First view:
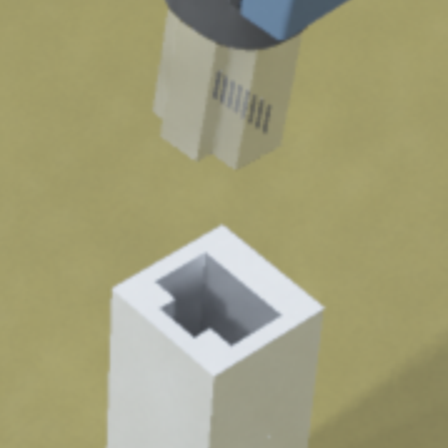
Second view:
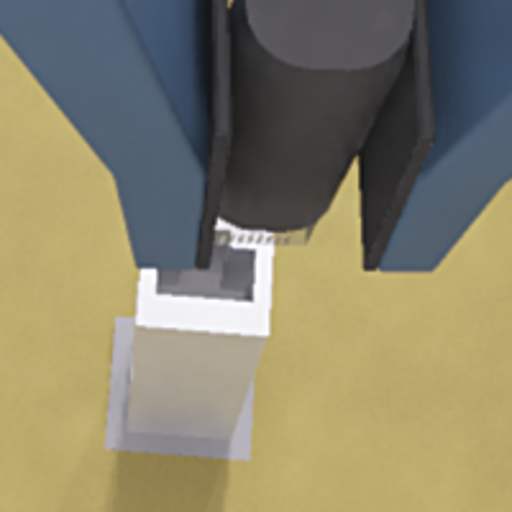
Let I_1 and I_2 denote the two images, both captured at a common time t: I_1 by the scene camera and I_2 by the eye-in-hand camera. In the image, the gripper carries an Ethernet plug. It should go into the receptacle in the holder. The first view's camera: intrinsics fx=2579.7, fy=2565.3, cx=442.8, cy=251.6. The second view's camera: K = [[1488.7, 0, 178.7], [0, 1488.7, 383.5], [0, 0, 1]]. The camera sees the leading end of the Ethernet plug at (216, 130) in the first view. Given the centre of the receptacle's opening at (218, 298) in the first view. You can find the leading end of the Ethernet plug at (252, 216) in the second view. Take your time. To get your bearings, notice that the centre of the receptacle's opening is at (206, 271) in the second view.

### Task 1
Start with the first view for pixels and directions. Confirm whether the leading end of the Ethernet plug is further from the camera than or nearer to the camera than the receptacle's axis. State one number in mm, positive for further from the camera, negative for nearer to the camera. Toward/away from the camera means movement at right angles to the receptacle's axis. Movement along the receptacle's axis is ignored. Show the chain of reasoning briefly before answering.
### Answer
The first view: tip at (216, 130), receptacle at (218, 298)
The second view: tip at (252, 216), receptacle at (206, 271)
Let g be the gap along the axis, d the offset away from the first view's camera, and s the offset to the right in the first view
s ≈ -1.4 mm
In the first view it looks 16.9 mm out along the axis: 0.7 g + 0.72 d = 16.9
In the second view it looks 6.9 mm out along the axis: 0.38 g - 0.55 d - 0.74 s = 6.9
Solving: g = 20.5 mm, d = 3.5 mm
Answer: 3.5
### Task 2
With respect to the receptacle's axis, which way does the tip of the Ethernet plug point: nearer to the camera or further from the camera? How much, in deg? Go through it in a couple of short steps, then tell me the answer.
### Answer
Tip at (216, 130)
10 mm back along its center line: (230, 51)
If it were straight, that would be at (221, 55)
The difference has a component of 5.5 px further from the camera
At about 6.58 px/mm, that's 5.5 / 6.58 = 0.8 mm
Its rear end leans asin(0.8 / 10) = 5° that way, so its tip points nearer to the camera
Answer: Nearer, 5°
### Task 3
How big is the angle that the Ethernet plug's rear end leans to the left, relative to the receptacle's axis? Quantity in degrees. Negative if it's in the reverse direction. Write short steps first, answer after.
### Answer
Tip at (216, 130)
10 mm back along its center line: (230, 51)
If it were straight, that would be at (221, 55)
The difference has a component of 8.2 px to the right
At about 10.26 px/mm, that's 8.2 / 10.26 = 0.8 mm
Its rear end leans asin(0.8 / 10) = 5° that way, so its tip points to the left
Answer: -5
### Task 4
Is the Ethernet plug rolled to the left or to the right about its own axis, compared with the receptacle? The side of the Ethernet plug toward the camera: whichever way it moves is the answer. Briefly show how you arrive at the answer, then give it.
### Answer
Across its tip, its midline runs from (175, 102) to (258, 160)
Matched to the receptacle, that would run from (178, 101) to (255, 161)
So it's rolled about 4° to the right
Answer: Right
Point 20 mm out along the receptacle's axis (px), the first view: (228, 159)
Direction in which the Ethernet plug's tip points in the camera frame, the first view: [-0.19, 0.76, 0.62]
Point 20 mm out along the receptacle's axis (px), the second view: (220, 203)
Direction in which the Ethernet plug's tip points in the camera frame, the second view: [-0.06, 0.19, 0.98]
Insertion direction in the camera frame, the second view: [-0.06, 0.30, 0.95]
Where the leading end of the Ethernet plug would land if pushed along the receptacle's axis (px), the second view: (234, 284)
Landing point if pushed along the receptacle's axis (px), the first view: (206, 273)
